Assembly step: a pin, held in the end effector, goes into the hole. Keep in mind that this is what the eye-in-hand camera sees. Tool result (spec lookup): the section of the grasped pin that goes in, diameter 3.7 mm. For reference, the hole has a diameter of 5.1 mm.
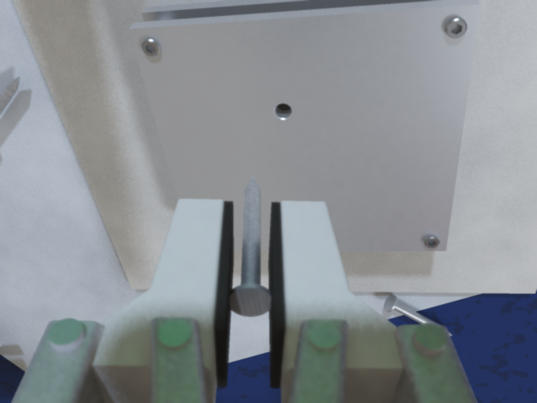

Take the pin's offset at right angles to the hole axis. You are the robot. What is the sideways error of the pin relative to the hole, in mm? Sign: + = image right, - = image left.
-4.5 mm

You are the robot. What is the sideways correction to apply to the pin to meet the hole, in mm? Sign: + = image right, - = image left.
+4.5 mm

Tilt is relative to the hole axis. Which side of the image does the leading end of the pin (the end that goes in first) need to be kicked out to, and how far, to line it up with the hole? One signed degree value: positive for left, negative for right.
-7°

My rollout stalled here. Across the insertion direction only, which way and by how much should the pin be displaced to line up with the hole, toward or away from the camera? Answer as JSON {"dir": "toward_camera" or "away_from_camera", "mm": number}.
{"dir": "away_from_camera", "mm": 7.7}

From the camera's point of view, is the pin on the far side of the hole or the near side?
The near side

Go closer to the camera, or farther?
Farther.
